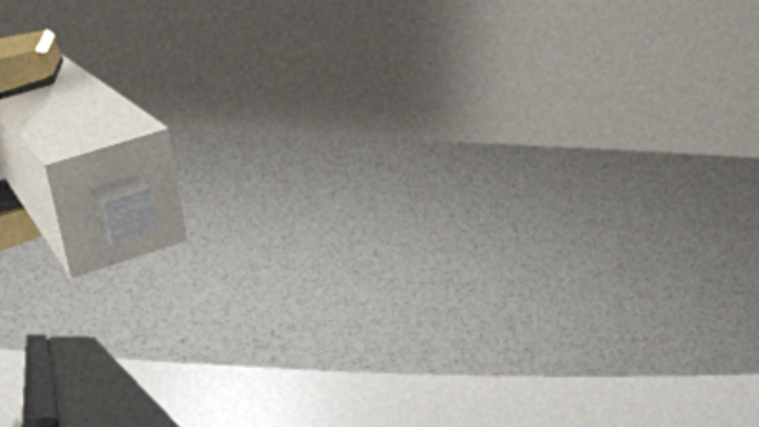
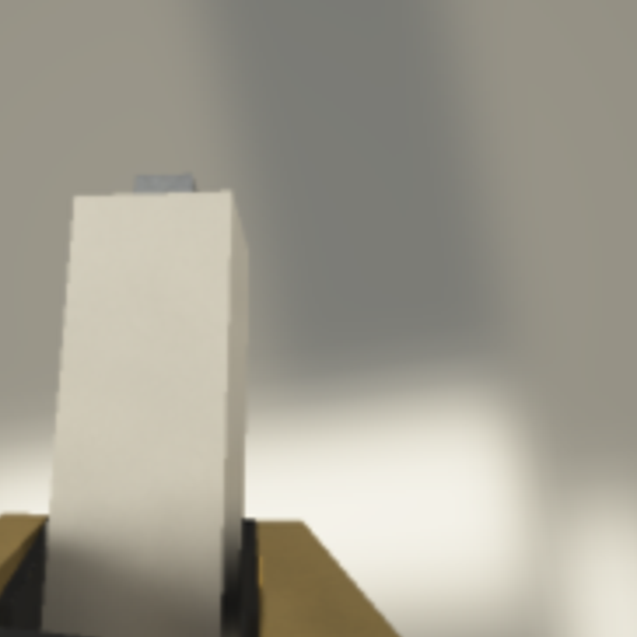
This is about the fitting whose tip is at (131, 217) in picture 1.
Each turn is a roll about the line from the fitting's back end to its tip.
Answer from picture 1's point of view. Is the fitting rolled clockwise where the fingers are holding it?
yes
